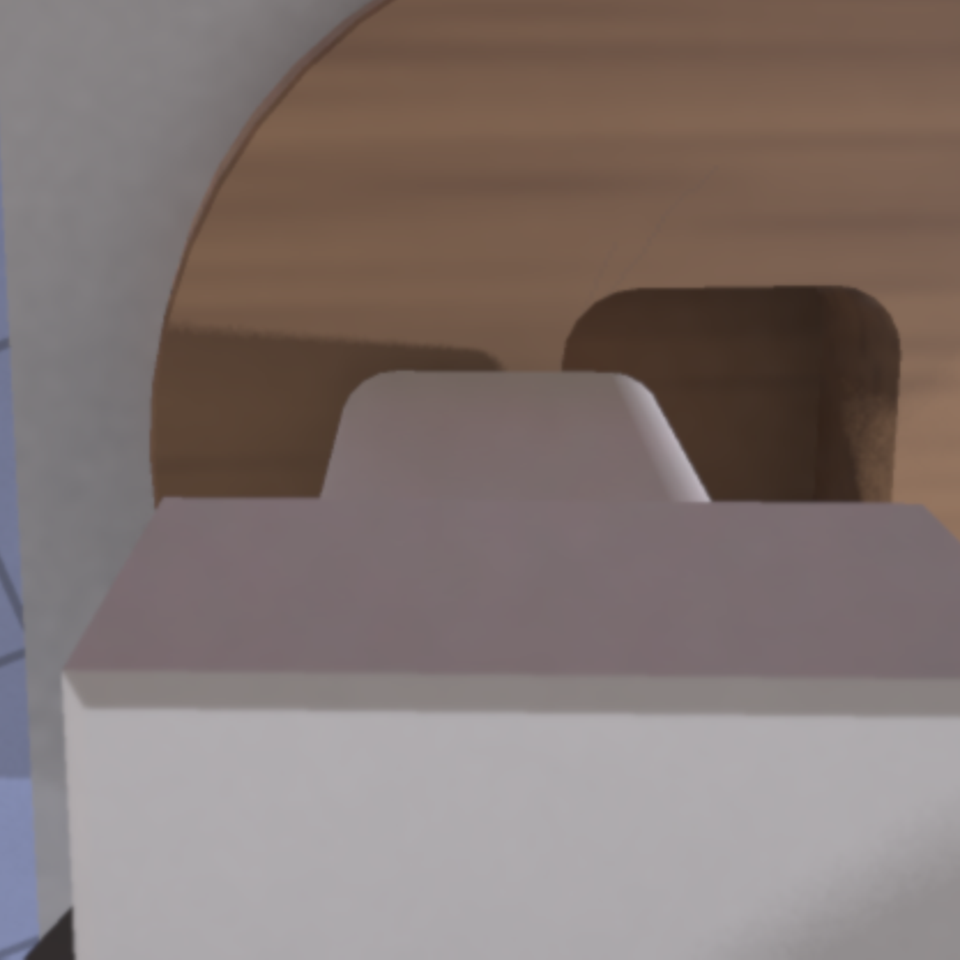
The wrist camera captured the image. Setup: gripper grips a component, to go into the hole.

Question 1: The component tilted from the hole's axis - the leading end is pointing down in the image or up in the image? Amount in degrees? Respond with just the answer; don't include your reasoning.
up, 1 degree
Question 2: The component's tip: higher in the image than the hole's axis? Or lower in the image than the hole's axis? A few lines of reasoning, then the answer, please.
Leading end at [499, 525], hole at [729, 457]
Gap along the axis ≈ 3.7 mm
Pushed straight in, it lands at [492, 512]
Its miss has a component of 47.6 px down in the image
Scale that way ≈ 11.07 px/mm
Offset = 47.6 / 11.07 = 4.3 mm
Answer: lower
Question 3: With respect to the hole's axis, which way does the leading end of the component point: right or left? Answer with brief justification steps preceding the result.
Leading end at [499, 525]
50 mm back along its center line: [533, 834]
If it were straight, that would be at [658, 820]
The difference has a component of 123.6 px left
At about 18.77 px/mm, that's 123.6 / 18.77 = 6.6 mm
Its tail end leans asin(6.6 / 50) = 8° that way, so its leading end points right
Answer: right
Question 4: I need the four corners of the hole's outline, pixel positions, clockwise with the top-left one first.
[563, 289], [905, 283], [884, 613], [556, 627]
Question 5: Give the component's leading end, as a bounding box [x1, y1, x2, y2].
[340, 370, 663, 674]
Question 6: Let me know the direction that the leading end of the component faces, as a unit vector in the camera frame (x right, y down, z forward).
[0.02, -0.20, 0.98]
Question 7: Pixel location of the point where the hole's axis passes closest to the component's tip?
[743, 468]
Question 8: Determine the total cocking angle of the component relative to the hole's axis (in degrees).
8 degrees
